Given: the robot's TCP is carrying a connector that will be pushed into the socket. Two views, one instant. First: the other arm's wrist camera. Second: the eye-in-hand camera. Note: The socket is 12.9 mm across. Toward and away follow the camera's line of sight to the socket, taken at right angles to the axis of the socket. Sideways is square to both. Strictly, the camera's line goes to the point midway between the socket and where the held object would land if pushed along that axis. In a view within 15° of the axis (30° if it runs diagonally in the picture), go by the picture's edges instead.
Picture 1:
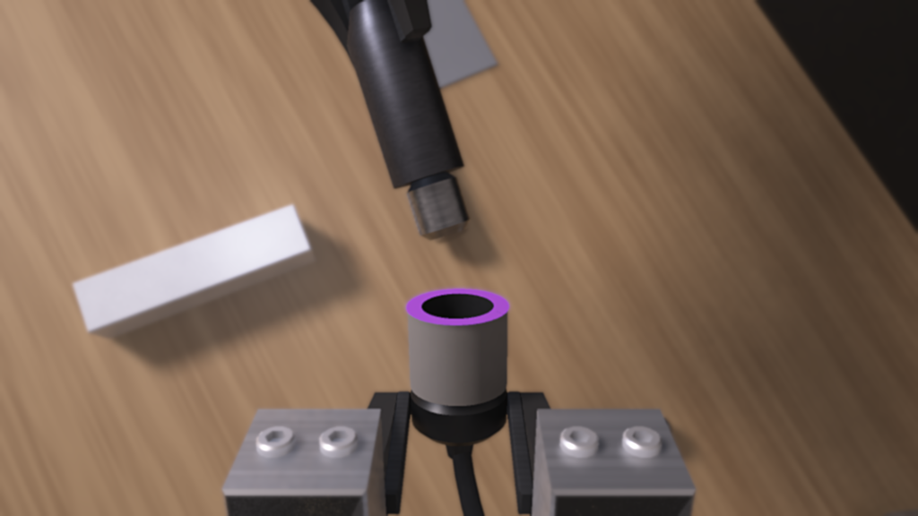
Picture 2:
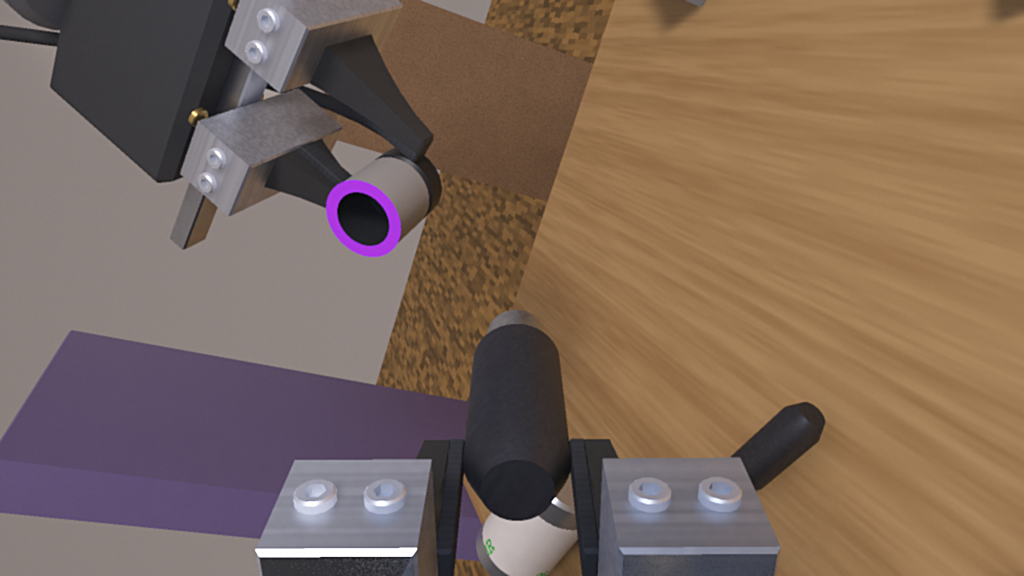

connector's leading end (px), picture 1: [447, 235]
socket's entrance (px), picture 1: [457, 305]
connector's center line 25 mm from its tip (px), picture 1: [414, 132]
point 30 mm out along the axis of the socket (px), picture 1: [455, 135]
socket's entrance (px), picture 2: [363, 219]
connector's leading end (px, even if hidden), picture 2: [516, 332]
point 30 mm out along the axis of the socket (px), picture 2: [284, 284]
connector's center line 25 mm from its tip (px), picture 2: [516, 390]
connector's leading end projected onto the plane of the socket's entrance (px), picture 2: [519, 327]
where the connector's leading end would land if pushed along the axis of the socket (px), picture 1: [447, 243]

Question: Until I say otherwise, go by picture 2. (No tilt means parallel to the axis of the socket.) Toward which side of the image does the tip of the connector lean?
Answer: Left

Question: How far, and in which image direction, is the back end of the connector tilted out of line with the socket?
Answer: 10° to the right

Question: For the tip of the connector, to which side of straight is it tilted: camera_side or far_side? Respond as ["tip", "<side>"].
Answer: ["tip", "far_side"]
